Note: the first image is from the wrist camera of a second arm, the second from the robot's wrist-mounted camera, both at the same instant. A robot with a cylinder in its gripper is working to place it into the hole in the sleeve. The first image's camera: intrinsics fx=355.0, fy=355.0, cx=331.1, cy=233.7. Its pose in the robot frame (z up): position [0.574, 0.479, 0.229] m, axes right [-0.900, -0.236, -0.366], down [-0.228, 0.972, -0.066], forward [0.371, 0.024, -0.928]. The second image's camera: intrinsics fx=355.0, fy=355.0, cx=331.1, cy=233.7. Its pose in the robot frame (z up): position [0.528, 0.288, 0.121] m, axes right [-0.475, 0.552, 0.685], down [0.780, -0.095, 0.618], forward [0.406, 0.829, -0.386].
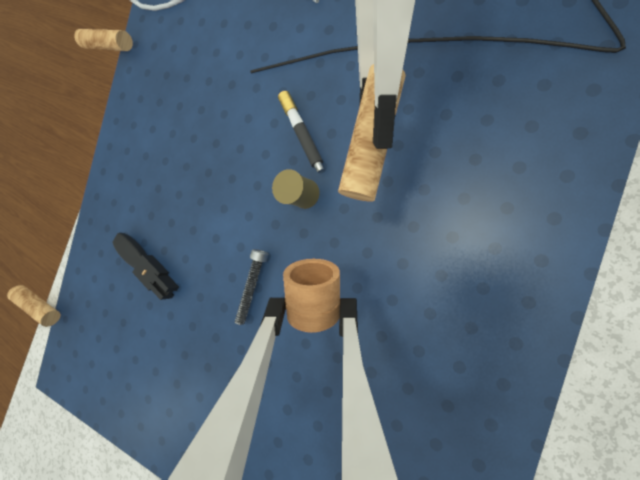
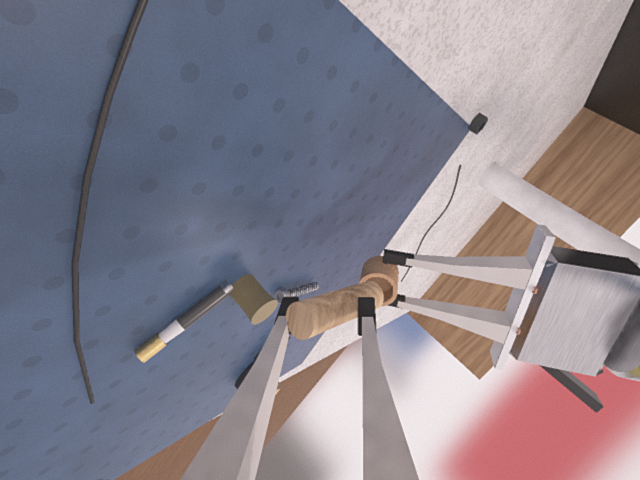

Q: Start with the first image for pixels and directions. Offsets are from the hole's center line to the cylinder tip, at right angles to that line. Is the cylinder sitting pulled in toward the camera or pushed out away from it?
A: Pushed out away from the camera, 2.7 mm.

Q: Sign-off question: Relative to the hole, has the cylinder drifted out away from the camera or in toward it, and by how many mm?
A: Out away from the camera, 2.7 mm

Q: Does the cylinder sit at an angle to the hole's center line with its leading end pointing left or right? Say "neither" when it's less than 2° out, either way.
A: Left

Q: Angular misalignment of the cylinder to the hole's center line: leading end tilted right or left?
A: Left

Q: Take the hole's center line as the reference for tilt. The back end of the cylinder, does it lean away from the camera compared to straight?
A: Yes

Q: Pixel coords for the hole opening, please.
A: x=311, y=272

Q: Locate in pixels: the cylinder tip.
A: x=356, y=195

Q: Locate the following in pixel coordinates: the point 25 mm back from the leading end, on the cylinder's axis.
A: x=369, y=142

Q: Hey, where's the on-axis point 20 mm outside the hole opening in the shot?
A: x=309, y=235

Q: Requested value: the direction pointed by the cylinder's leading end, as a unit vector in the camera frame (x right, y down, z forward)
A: [-0.25, 0.97, -0.07]

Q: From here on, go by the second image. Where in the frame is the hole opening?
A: x=377, y=290

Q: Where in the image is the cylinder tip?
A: x=370, y=295

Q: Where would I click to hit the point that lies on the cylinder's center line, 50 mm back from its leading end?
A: x=312, y=316

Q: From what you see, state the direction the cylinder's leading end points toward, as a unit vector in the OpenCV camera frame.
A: [0.62, -0.06, 0.78]

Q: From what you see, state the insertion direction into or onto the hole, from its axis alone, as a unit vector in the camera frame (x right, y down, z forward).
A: [0.20, -0.42, 0.89]

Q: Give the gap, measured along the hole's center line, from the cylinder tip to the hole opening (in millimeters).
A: 37.6 mm

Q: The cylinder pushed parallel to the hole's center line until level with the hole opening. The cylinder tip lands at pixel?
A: x=376, y=262

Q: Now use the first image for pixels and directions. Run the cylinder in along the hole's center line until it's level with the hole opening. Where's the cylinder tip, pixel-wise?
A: x=355, y=268

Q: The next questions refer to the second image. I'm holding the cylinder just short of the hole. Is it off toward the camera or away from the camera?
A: It's off toward the camera.

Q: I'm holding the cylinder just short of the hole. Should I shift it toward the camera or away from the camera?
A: I should shift it away from the camera.
